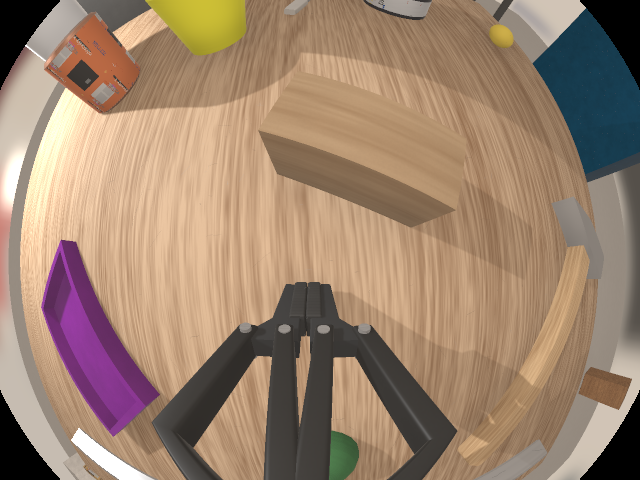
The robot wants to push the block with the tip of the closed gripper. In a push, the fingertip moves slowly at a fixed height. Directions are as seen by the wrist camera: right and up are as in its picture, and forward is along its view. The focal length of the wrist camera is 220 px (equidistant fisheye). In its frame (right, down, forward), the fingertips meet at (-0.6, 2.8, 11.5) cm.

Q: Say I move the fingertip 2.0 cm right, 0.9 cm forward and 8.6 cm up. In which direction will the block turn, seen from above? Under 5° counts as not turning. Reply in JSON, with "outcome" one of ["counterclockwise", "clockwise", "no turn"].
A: {"outcome": "clockwise"}

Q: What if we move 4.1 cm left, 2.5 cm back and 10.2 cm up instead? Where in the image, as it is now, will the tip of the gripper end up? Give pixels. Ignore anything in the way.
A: (229, 97)
